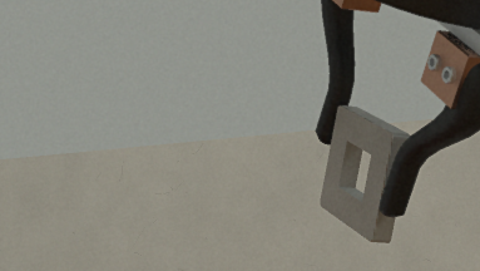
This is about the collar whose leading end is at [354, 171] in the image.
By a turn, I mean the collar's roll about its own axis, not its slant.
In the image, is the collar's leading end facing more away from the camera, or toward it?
toward

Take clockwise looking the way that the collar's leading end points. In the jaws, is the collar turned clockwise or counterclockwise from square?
clockwise
